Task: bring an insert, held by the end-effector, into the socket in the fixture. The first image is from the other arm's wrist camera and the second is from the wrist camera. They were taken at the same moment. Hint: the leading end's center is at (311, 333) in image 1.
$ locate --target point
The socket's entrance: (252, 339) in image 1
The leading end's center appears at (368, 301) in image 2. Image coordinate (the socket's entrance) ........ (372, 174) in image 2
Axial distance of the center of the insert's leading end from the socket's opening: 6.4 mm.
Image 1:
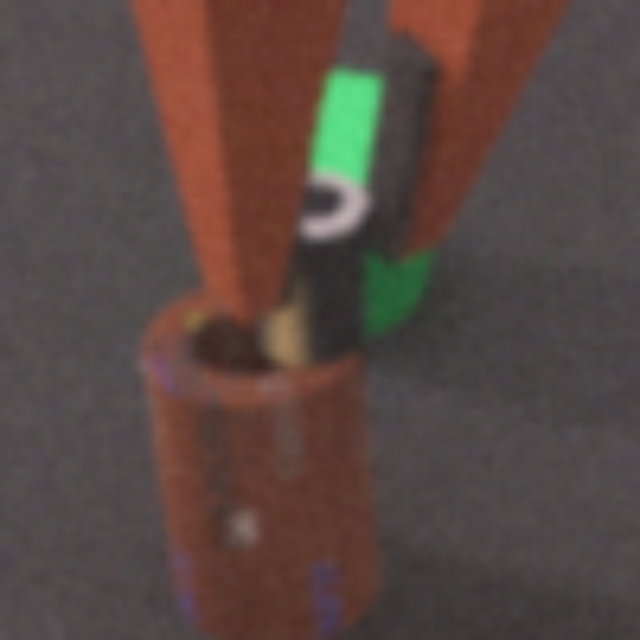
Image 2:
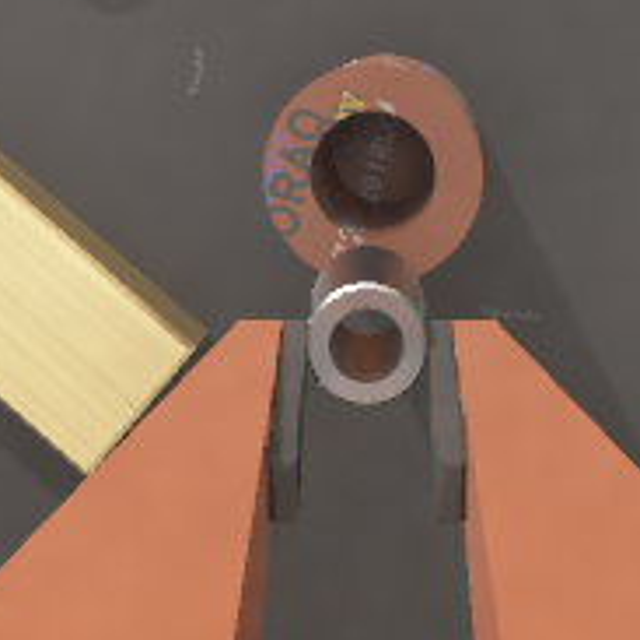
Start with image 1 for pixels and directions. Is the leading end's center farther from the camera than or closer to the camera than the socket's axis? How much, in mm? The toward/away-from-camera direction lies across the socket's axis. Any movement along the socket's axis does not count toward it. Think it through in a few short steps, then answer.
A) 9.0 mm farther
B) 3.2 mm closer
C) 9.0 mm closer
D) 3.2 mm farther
Leading end at (311, 333), socket at (252, 339)
Gap along the axis ≈ 6.4 mm
Pushed straight in, it lands at (316, 391)
Its miss has a component of 57.2 px closer to the camera
Scale that way ≈ 6.35 px/mm
Offset = 57.2 / 6.35 = 9.0 mm
=> C
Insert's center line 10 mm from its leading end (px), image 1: (312, 241)
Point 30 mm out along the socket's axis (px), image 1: (223, 59)
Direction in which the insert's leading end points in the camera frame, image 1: [-0.04, 0.80, 0.60]
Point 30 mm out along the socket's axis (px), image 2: (352, 215)
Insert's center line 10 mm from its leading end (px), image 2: (367, 331)
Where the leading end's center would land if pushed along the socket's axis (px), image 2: (371, 288)
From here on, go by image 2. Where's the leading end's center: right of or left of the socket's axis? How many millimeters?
0.1 mm left
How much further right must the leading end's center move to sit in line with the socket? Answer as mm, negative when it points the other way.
0.1
